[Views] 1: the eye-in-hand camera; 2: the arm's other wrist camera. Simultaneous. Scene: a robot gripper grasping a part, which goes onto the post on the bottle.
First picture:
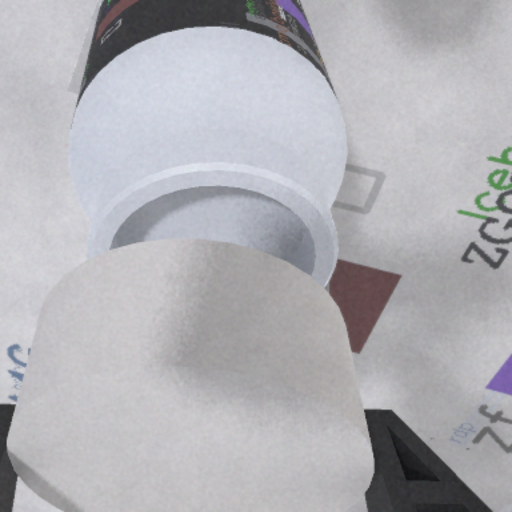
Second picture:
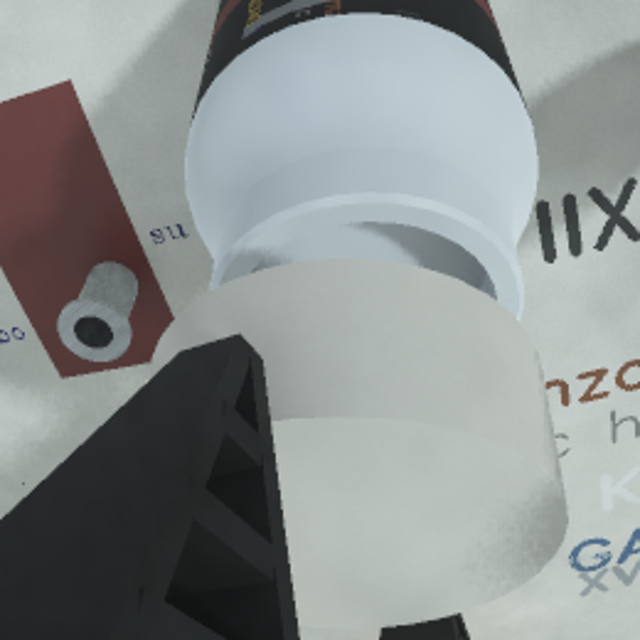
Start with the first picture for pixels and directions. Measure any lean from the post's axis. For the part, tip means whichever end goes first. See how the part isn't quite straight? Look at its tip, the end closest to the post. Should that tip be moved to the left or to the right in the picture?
Left

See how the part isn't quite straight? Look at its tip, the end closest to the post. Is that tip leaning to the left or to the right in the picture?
Right

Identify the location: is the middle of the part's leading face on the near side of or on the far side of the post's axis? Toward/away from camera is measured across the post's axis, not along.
far side

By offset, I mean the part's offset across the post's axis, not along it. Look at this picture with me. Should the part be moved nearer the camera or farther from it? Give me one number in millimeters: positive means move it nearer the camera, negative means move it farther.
+1.7 mm
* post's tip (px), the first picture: (210, 264)
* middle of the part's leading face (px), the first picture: (188, 345)
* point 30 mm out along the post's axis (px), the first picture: (218, 395)
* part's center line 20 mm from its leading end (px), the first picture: (185, 450)
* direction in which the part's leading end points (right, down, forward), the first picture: [0.08, -0.64, 0.76]
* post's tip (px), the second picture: (367, 319)
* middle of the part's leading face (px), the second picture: (345, 401)
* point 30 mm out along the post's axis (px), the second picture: (372, 482)
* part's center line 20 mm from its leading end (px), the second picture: (343, 524)
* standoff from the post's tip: 18.7 mm
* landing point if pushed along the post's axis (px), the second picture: (344, 304)
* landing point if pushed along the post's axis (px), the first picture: (187, 270)

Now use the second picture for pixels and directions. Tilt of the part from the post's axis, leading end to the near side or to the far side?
far side

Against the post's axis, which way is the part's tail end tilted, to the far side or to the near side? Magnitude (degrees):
near side, 2°
